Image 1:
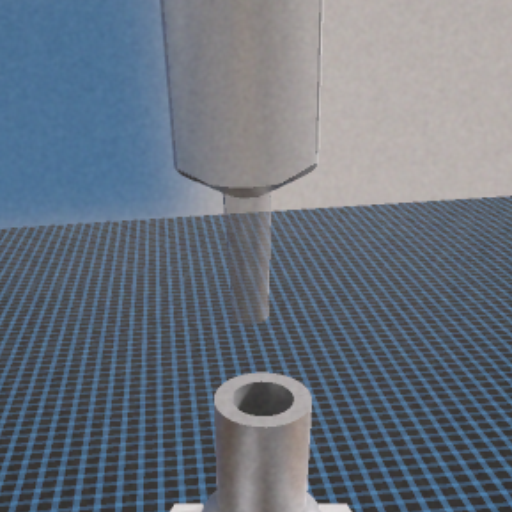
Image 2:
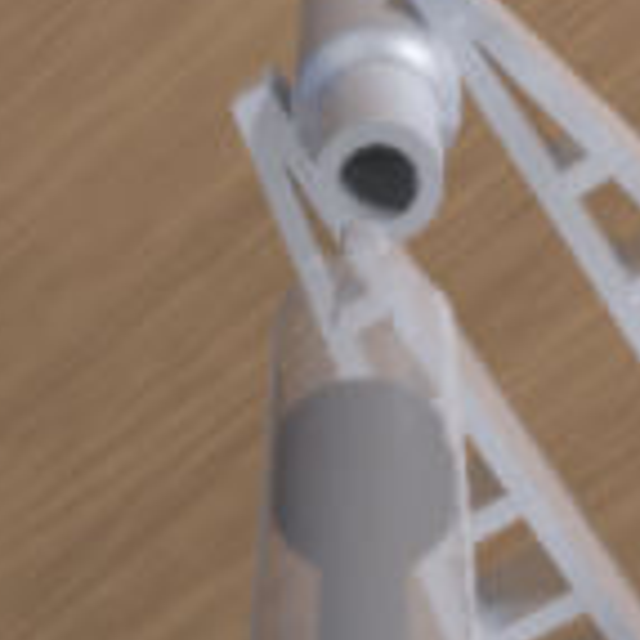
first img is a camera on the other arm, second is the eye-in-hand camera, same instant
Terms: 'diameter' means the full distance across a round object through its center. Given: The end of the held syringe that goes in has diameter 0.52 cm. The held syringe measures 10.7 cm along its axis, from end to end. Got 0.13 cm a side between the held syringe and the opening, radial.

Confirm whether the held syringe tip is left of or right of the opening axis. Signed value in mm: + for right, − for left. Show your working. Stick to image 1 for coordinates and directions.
Tip at (250, 315), opening at (263, 398)
Gap along the axis ≈ 11.5 mm
Pushed straight in, it lands at (250, 397)
Its miss has a component of 12.6 px left
Scale that way ≈ 7.92 px/mm
Offset = 12.6 / 7.92 = 1.6 mm
Answer: -1.6
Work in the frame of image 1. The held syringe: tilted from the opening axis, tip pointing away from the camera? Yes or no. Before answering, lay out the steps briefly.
If it were straight, the held syringe would be seen about 62° from end-on
It's seen about 60° from end-on
Its tail end leans 62 - 60 = 2° towards the camera, so its tip points away from the camera
Answer: Yes
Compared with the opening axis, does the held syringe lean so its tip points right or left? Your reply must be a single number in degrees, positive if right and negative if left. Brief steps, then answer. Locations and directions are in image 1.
Tip at (250, 315)
30 mm back along its center line: (242, 35)
If it were straight, that would be at (251, 32)
The difference has a component of 8.3 px left
At about 10.54 px/mm, that's 8.3 / 10.54 = 0.8 mm
Its tail end leans asin(0.8 / 30) = 2° that way, so its tip points right
Answer: 2
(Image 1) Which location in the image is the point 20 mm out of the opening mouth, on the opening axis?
(264, 248)
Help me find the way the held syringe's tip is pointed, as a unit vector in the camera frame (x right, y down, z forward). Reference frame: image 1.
[0.02, 0.78, 0.62]
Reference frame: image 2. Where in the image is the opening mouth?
(378, 183)
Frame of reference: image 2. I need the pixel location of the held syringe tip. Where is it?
(362, 239)
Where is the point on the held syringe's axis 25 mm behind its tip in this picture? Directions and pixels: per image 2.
(363, 378)
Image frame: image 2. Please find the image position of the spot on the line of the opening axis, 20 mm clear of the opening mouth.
(380, 271)
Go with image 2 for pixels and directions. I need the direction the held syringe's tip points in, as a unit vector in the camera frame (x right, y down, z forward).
[0.01, -0.57, 0.82]
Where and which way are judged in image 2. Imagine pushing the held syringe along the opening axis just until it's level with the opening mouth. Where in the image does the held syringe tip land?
(362, 190)
